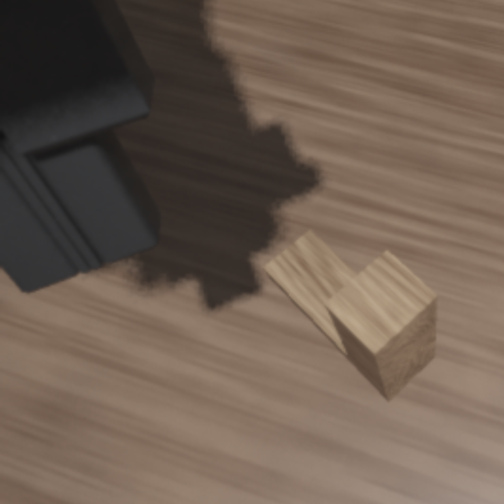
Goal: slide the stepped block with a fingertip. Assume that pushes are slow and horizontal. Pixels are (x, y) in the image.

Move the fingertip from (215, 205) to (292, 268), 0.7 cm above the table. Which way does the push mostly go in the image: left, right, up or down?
right

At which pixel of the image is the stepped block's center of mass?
(369, 321)

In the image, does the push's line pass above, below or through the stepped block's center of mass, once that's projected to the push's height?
Through it

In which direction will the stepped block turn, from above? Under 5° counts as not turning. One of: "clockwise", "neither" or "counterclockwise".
neither
